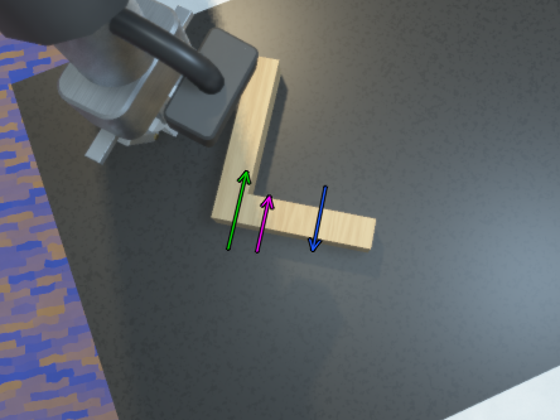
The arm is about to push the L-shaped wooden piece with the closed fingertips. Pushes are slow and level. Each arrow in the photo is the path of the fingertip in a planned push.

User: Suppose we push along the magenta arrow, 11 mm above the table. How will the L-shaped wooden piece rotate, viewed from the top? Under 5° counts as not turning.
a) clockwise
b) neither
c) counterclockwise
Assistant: b
